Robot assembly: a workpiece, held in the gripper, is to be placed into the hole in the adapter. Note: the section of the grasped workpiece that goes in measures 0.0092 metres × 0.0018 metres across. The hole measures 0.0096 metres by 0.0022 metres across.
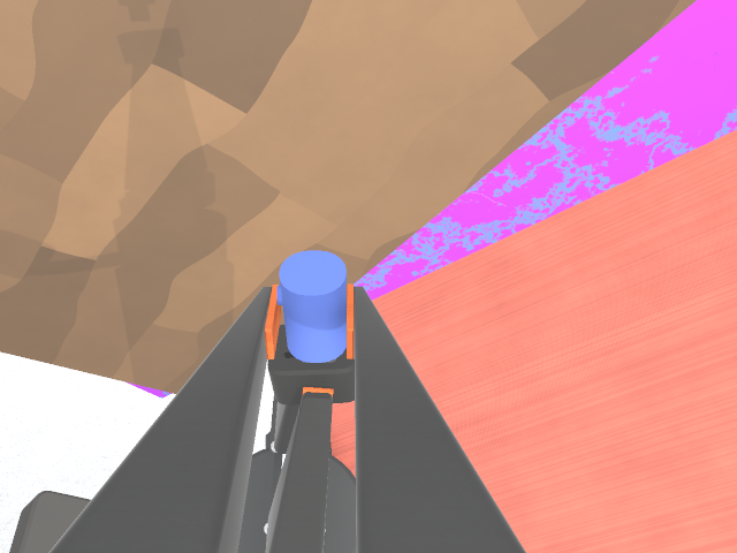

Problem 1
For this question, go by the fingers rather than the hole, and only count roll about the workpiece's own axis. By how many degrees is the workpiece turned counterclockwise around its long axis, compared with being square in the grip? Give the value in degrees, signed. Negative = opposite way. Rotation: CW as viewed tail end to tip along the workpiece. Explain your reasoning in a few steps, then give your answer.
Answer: Across its tip, its midline runs from x=302, y=360 to x=334, y=360
Square in the fingers, that would run from x=302, y=360 to x=334, y=360
So it's rolled about 0°
=> 0
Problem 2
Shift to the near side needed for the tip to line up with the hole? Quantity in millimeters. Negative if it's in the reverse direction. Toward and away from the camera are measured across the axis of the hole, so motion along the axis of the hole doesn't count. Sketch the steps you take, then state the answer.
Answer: Tip at x=318, y=360, hole at x=300, y=353
Gap along the axis ≈ 6.4 mm
Pushed straight in, it lands at x=320, y=373
Its miss has a component of 23.5 px to the near side
Scale that way ≈ 2.87 px/mm
Offset = 23.5 / 2.87 = 8.2 mm
=> -8.2
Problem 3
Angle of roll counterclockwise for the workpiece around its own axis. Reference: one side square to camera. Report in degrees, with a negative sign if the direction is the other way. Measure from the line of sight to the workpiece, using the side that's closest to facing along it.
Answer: -5
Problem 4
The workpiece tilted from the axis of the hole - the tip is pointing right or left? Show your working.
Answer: Tip at x=318, y=360
30 mm back along its center line: x=313, y=285
If it were straight, that would be at x=307, y=286
The difference has a component of 6.1 px right
At about 4.15 px/mm, that's 6.1 / 4.15 = 1.5 mm
Its tail end leans asin(1.5 / 30) = 3° that way, so its tip points left
=> left
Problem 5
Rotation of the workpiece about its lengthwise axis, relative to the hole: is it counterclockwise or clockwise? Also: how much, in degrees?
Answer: 0°
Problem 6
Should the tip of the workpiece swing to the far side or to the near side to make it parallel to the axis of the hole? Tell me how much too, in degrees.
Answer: 0°
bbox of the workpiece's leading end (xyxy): [302, 357, 334, 362]
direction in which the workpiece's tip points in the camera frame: [0.00, 0.69, 0.72]
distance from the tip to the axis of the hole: 9.4 mm
